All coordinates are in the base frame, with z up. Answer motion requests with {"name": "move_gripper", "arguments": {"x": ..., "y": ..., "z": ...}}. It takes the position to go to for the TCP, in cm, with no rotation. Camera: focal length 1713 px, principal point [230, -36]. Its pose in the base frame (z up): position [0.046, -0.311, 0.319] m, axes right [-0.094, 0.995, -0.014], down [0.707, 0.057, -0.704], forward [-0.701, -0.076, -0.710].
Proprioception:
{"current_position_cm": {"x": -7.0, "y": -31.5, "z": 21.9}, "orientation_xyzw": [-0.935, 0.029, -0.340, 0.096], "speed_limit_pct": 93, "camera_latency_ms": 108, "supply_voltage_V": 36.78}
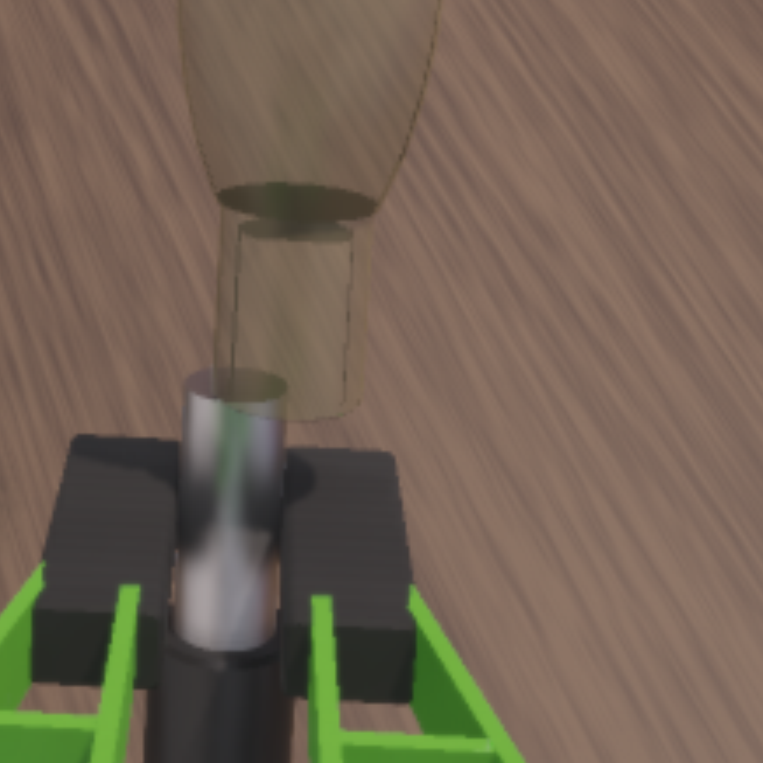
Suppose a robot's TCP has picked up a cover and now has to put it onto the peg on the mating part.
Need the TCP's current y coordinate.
-31.5
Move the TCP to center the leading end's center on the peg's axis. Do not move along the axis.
{"name": "move_gripper", "arguments": {"x": -7.2, "y": -32.0, "z": 21.7}}
